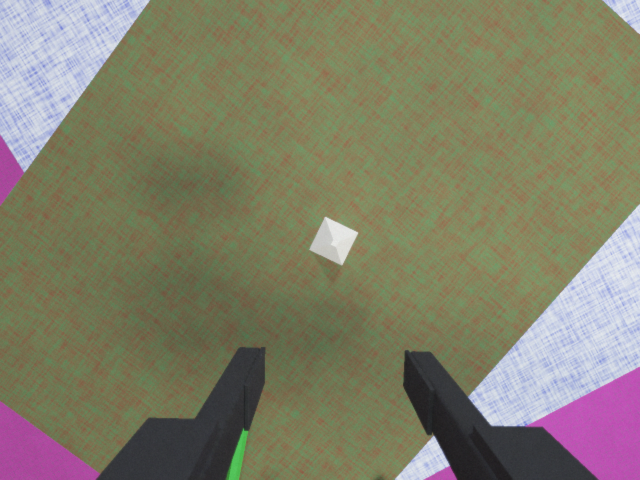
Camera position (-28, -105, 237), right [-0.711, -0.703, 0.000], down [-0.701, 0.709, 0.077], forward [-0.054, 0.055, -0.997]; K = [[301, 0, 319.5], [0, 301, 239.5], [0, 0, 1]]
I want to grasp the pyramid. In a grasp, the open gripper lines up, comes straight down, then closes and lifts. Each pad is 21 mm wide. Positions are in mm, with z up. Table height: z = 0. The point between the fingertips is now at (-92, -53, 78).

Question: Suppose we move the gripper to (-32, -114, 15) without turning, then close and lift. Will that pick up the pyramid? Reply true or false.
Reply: false
